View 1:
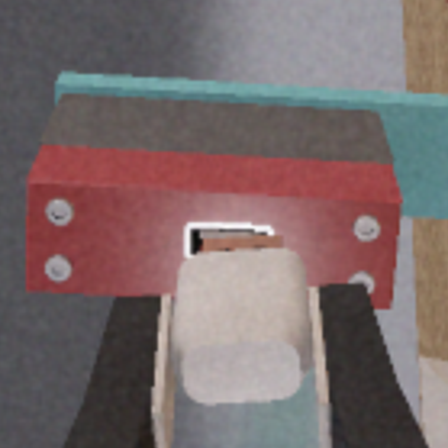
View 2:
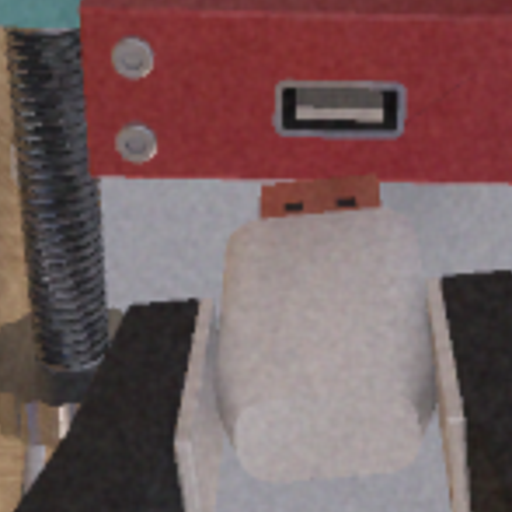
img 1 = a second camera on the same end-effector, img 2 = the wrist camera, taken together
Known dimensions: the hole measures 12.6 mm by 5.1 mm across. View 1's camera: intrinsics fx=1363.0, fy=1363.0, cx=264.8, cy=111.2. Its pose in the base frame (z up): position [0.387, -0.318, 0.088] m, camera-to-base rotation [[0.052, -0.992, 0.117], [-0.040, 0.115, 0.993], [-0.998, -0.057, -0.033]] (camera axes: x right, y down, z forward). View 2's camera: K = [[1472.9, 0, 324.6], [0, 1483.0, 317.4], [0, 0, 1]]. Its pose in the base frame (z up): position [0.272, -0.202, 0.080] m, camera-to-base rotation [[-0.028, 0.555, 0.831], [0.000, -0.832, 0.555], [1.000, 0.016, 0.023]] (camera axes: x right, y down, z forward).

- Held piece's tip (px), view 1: (242, 249)
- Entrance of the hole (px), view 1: (229, 242)
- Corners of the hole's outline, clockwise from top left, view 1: (191, 226), (268, 230), (266, 259), (189, 255)
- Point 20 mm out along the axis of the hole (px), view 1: (227, 294)
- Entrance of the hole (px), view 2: (339, 109)
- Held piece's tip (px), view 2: (321, 197)
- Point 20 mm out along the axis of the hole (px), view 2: (343, 197)
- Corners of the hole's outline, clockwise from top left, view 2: (282, 86), (399, 88), (396, 132), (281, 129)
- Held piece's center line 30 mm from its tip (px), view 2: (325, 366)
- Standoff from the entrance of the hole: 12.4 mm
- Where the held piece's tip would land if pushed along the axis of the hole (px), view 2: (320, 143)
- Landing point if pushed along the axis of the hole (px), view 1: (242, 219)
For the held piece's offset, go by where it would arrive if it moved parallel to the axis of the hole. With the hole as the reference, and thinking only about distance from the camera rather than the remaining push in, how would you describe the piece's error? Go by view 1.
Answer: Closer to the camera than the target
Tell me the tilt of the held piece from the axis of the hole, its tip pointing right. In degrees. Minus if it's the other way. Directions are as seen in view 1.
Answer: 0.2
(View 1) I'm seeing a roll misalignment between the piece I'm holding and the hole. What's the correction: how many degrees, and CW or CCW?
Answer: 7.1° CW
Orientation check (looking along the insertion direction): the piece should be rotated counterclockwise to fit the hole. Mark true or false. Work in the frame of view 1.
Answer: False
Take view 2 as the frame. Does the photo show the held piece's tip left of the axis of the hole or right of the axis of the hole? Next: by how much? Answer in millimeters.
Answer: Left, 2.3 mm
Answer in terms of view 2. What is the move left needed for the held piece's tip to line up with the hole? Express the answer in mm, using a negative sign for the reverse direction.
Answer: -2.3
